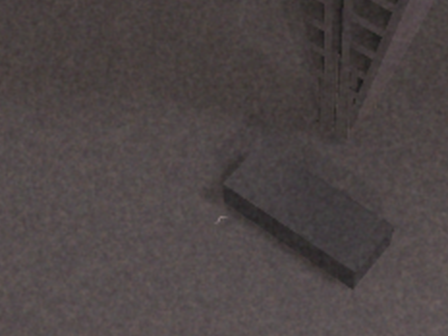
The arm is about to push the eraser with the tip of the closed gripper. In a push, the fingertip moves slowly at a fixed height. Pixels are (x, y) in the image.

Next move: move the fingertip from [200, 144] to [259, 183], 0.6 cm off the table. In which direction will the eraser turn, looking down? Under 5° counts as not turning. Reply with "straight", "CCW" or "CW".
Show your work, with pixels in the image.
In the image, it goes mostly right.
The center of mass is at [306, 214].
The push's line passes through the center of mass.
Pushing right, through the center of mass, slides it with almost no turn.
Answer: straight
